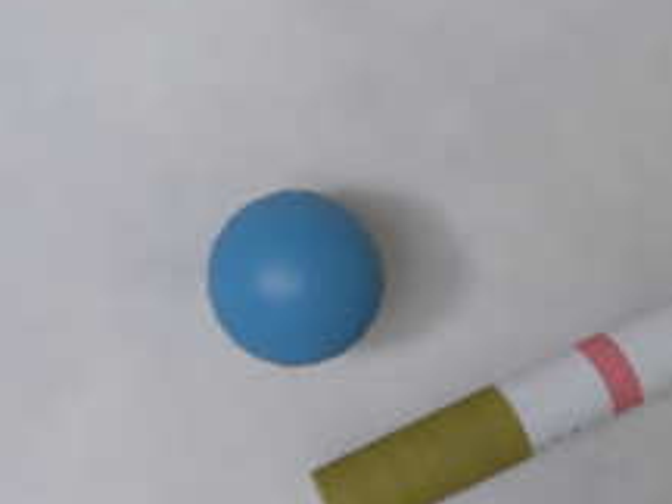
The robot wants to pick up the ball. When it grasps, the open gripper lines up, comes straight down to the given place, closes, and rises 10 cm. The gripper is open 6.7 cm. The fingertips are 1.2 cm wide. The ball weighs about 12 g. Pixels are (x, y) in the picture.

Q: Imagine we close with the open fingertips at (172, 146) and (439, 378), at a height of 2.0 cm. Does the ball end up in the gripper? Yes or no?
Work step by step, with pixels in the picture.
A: Way in: clear.
The fingers overlap it by 1.4 cm from their tips.
Width at the pads: 3.2 cm
Once gripped, the pads press on it about 10° from head-on.
Weight: about 12 g
Center of mass: (294, 278), 0.3 cm horizontally from the middle of where it's gripped
The pads can hold that.
Answer: Yes
